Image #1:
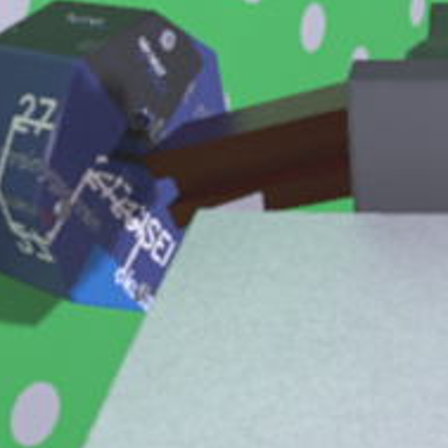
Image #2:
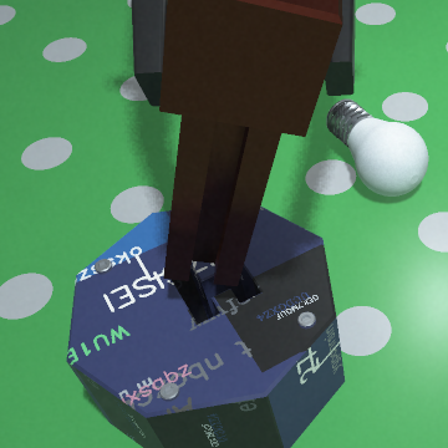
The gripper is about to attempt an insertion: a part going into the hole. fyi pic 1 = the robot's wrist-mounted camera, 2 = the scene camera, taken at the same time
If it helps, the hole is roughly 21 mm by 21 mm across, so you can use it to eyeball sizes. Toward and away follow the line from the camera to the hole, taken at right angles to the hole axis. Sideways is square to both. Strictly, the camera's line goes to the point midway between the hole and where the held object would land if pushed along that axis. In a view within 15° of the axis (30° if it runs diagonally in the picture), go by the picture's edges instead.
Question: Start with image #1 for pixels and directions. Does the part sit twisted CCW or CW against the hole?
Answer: It sits twisted 29° CW.

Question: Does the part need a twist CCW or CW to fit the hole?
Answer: It needs a 29° twist CCW.

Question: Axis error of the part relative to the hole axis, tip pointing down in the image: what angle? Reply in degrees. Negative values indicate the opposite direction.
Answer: 20

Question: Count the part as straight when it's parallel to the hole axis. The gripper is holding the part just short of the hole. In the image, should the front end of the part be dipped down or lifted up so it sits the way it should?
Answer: up

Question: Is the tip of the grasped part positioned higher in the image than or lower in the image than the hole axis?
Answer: Lower

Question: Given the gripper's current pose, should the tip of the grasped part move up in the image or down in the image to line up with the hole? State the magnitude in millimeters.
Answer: Up, 1.1 mm

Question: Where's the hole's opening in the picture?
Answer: [139, 161]

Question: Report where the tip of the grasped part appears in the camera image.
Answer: [177, 175]

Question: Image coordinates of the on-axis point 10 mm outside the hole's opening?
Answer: [169, 169]

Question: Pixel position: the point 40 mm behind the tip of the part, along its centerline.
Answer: [314, 145]

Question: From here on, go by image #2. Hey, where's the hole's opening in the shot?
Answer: [215, 284]

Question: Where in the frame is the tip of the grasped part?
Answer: [203, 252]

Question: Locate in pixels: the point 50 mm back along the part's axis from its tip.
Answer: [224, 143]

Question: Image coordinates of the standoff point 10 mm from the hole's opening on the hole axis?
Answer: [208, 263]

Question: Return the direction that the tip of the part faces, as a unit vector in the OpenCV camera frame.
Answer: [-0.32, 0.49, 0.81]

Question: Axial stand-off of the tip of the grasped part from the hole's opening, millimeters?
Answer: 13.6 mm

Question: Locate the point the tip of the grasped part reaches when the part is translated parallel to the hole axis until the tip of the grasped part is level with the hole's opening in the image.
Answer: [213, 281]

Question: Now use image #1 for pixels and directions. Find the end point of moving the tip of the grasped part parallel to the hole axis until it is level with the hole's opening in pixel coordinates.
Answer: [137, 165]
